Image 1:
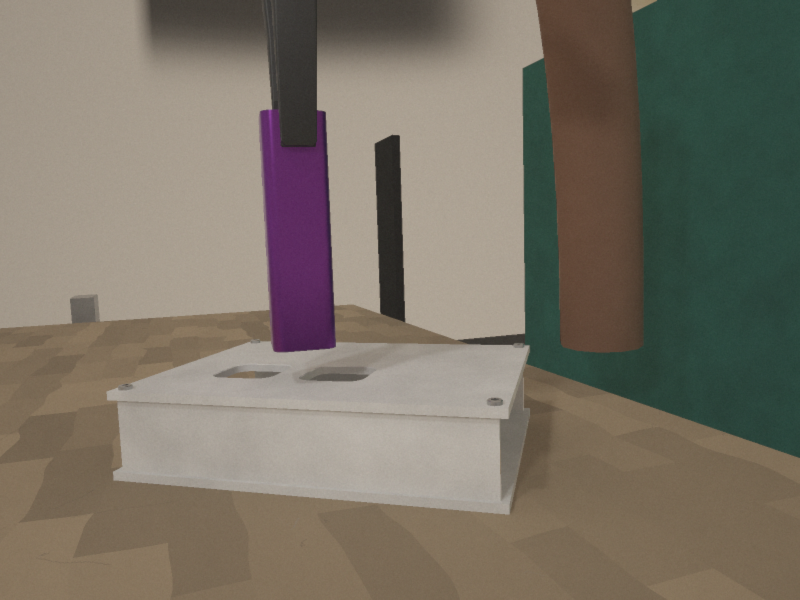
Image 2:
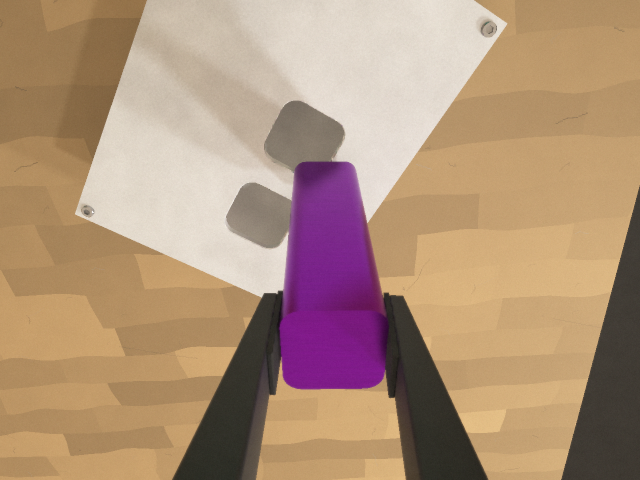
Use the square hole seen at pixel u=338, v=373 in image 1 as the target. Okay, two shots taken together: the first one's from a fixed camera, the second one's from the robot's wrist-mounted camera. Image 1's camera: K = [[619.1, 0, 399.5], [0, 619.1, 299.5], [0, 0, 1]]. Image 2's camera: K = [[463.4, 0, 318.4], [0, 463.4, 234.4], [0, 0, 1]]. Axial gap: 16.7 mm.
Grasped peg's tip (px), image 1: [303, 344]
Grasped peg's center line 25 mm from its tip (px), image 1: [300, 290]
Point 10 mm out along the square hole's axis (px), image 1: [337, 352]
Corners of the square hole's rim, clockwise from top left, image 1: [294, 379], [320, 365], [379, 367], [359, 381]
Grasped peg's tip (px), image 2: [325, 190]
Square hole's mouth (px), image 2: [303, 141]
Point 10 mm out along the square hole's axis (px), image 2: [302, 148]
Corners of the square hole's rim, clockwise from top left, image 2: [289, 94], [350, 129], [316, 184], [258, 153]
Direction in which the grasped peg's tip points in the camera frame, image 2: [-0.01, -0.50, 0.87]
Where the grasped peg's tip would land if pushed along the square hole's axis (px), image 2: [325, 176]
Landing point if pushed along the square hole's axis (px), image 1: [304, 380]
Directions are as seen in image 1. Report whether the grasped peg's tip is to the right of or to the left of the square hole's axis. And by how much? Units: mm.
15.9 mm left
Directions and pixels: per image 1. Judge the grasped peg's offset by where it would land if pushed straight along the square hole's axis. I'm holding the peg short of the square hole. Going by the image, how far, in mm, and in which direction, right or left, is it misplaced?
15.9 mm, left
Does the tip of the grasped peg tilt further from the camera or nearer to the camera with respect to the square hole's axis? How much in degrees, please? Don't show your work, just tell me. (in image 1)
1° further
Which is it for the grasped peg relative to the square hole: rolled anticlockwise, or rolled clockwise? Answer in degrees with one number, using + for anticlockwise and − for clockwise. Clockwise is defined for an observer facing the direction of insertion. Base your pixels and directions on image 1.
30
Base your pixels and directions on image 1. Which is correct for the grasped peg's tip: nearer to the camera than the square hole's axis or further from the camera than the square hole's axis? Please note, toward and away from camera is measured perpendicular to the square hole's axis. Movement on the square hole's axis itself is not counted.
Nearer
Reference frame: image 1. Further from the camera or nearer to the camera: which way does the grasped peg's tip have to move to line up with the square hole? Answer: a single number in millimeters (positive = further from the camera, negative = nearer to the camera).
12.0
